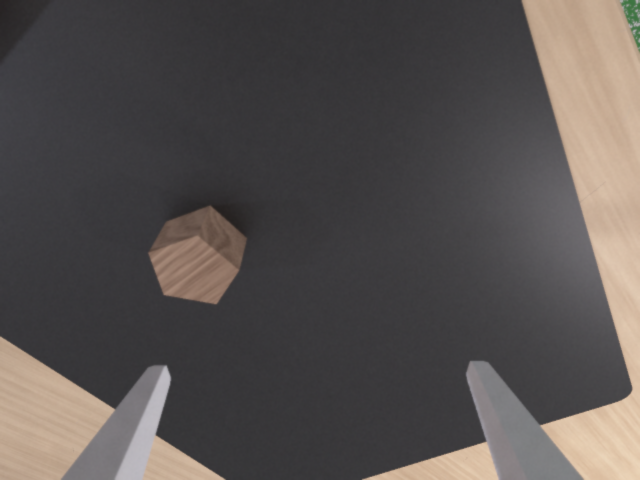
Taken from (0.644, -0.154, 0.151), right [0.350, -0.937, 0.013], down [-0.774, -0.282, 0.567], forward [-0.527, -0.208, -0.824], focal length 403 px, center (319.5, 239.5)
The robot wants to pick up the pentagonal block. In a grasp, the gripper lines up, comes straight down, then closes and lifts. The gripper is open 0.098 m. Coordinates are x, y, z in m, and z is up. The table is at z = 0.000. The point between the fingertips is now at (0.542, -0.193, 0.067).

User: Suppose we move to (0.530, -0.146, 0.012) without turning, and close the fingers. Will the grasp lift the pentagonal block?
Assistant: Yes

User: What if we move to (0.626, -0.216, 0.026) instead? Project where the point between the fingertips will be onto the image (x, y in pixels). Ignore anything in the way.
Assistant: (482, 113)
